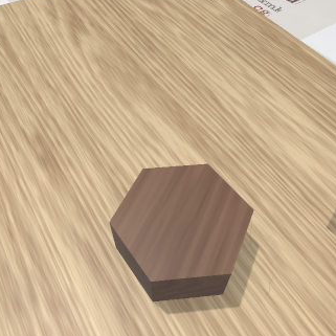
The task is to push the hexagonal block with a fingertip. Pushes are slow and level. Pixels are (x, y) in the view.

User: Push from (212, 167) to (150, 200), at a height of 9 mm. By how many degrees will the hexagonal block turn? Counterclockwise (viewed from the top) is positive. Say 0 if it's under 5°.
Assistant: 34
